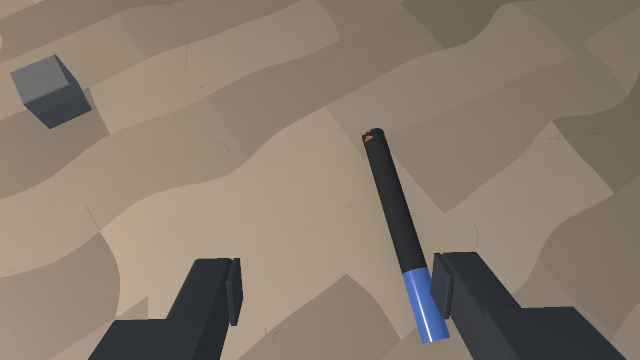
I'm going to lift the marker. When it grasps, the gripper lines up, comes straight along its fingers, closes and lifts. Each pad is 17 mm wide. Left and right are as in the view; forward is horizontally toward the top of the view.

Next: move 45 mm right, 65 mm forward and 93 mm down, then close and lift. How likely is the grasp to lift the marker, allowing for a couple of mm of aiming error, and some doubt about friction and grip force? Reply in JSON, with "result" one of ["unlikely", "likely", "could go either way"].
{"result": "could go either way"}

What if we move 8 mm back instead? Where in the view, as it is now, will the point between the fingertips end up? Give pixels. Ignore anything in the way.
(337, 298)

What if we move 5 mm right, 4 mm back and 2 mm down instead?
(351, 289)

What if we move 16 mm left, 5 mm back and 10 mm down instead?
(294, 294)

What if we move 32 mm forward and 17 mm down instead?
(333, 208)

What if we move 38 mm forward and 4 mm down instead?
(335, 183)

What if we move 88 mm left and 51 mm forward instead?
(118, 147)

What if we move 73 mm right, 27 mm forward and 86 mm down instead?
(453, 261)
